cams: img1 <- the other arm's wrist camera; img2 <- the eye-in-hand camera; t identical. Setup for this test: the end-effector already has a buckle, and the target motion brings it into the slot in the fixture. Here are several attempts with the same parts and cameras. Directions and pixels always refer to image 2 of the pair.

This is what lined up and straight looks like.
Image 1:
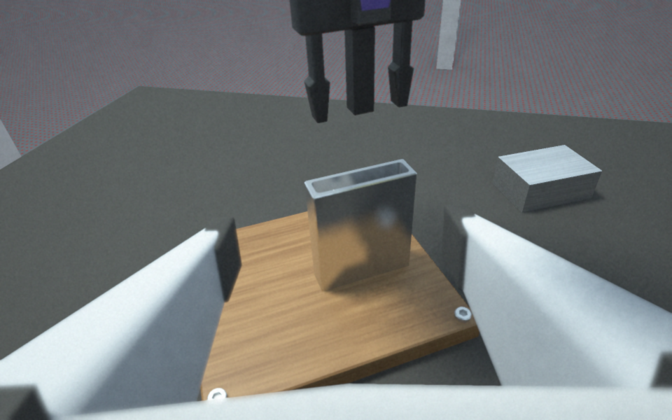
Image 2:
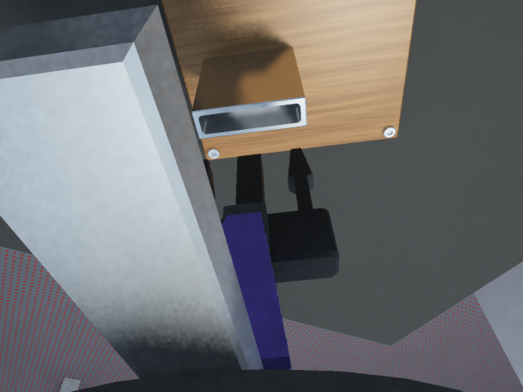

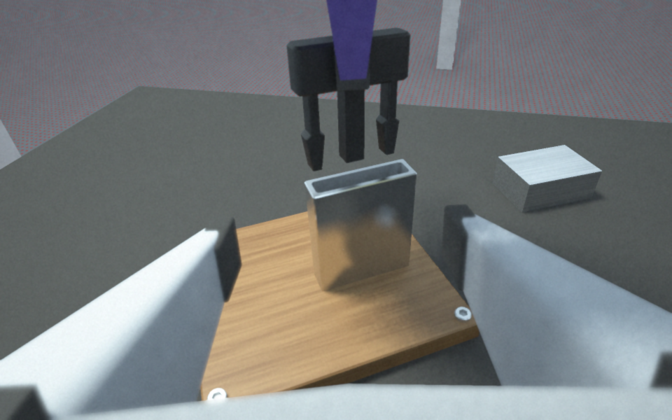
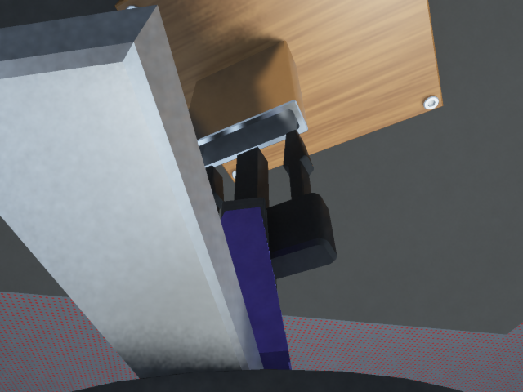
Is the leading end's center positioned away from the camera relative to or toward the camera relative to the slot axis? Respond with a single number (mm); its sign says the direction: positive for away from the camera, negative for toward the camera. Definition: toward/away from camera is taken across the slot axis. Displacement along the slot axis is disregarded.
2
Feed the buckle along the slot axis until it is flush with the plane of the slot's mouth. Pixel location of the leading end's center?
(252, 144)
